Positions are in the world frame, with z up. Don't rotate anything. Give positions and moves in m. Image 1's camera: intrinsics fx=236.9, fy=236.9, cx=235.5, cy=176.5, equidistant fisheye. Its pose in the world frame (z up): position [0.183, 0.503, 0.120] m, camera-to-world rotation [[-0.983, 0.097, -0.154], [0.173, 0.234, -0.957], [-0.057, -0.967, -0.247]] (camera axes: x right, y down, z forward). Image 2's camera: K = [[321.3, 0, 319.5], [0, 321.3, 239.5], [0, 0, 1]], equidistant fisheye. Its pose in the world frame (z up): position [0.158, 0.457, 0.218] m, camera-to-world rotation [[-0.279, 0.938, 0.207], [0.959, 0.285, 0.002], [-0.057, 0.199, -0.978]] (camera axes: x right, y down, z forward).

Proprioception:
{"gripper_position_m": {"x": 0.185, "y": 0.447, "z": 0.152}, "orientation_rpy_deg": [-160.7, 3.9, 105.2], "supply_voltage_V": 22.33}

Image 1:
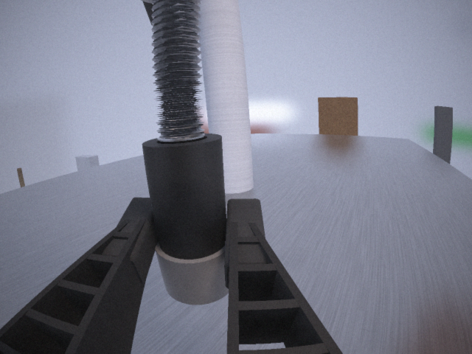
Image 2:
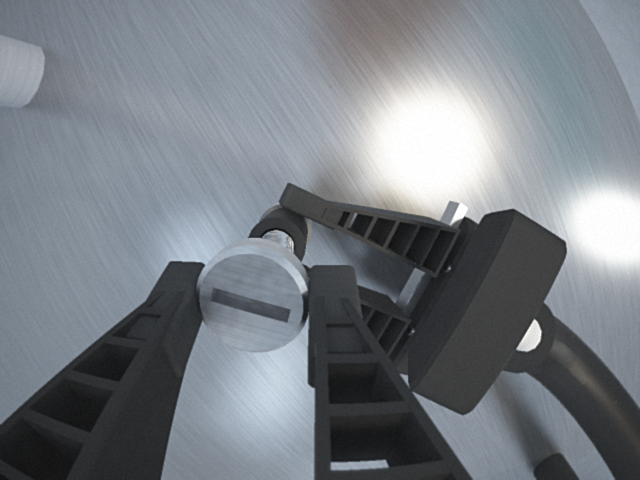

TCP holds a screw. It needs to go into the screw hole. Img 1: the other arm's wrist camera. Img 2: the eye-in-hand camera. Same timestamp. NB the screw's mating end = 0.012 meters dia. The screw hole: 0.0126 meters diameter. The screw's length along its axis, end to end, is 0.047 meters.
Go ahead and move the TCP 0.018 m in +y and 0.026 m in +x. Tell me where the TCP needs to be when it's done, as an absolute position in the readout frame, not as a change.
{"x": 0.211, "y": 0.465, "z": 0.152}
